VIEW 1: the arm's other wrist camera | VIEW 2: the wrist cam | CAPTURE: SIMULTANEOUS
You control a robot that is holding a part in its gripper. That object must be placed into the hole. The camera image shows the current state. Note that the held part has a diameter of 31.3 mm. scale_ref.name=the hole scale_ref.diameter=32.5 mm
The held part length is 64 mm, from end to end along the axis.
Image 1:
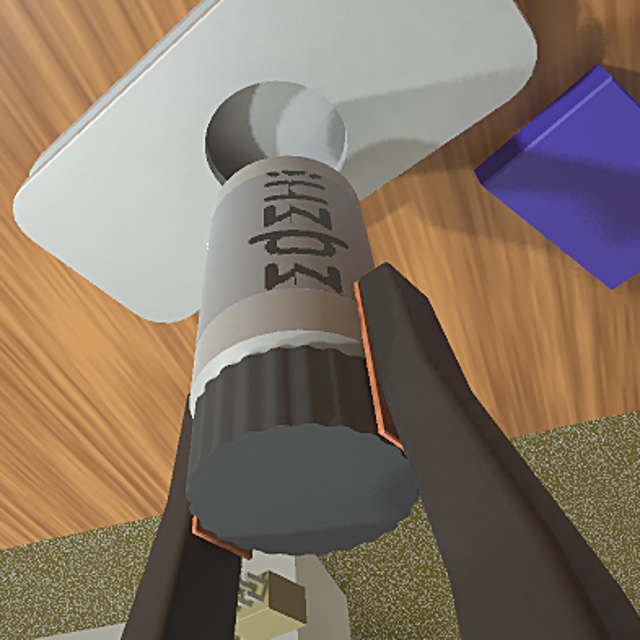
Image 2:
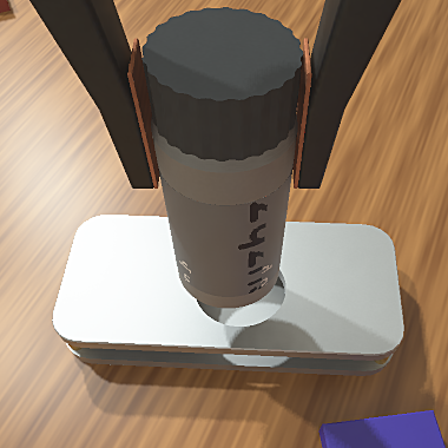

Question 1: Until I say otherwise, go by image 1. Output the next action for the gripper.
Move the part 1.6 mm left and 6.7 mm to the near side. Then push it straight in.
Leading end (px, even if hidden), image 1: (285, 216)
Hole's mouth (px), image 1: (276, 148)
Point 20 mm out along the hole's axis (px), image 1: (277, 196)
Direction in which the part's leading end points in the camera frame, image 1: [-0.01, -0.58, 0.81]
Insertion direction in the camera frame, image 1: [0.00, -0.60, 0.80]
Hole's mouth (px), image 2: (240, 287)
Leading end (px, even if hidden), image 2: (228, 270)
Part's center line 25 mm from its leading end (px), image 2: (227, 209)
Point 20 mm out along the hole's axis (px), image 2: (239, 249)
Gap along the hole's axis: 17.5 mm
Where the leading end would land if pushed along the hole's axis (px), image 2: (230, 301)
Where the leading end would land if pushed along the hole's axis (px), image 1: (283, 173)
